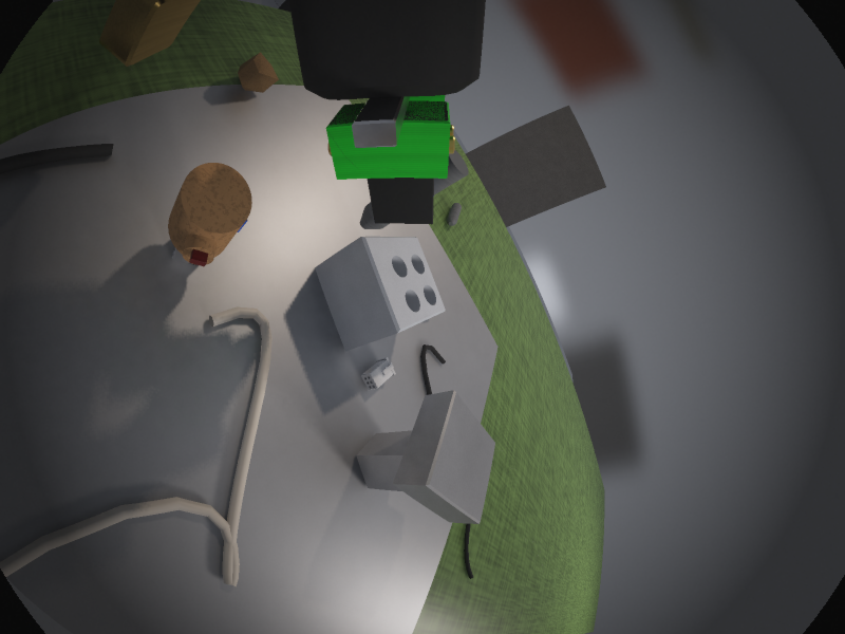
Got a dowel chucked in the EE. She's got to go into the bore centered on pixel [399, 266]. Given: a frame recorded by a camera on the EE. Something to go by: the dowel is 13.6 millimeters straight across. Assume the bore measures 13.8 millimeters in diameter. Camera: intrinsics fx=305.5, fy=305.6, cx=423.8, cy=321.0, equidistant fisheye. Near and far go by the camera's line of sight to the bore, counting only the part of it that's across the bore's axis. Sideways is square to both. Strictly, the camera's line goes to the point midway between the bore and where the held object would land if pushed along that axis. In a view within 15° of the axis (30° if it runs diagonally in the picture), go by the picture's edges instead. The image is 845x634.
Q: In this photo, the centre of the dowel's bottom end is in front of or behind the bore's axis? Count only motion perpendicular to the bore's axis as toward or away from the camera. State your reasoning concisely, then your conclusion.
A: Tip at (364, 224), bore at (399, 266)
Gap along the axis ≈ 10.4 mm
Pushed straight in, it lands at (349, 234)
Its miss has a component of 27.3 px toward the viewer
Scale that way ≈ 1.06 px/mm
Offset = 27.3 / 1.06 = 25.8 mm
=> In front
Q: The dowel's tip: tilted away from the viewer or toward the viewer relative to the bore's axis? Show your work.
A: Tip at (364, 224)
50 mm back along its center line: (446, 168)
If it were straight, that would be at (451, 171)
The difference has a component of 3.2 px toward the viewer
At about 0.73 px/mm, that's 3.2 / 0.73 = 4.4 mm
Its back end leans asin(4.4 / 50) = 5° that way, so its tip points away from the viewer
=> Away
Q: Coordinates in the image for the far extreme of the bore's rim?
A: (404, 262)
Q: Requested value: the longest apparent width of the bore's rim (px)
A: 24 px
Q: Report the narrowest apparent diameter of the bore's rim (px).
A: 13 px
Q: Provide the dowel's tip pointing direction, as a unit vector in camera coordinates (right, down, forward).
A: [-0.75, 0.27, 0.60]
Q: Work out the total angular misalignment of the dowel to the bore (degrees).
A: 5°
